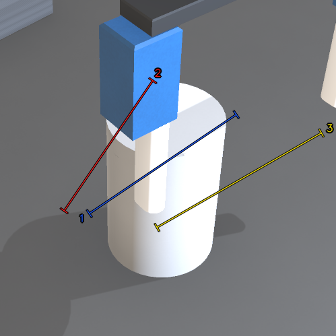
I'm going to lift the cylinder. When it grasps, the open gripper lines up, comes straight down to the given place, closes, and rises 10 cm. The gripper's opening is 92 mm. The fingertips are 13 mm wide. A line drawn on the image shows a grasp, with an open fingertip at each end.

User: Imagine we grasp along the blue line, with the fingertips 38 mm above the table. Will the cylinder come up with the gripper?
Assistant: Yes
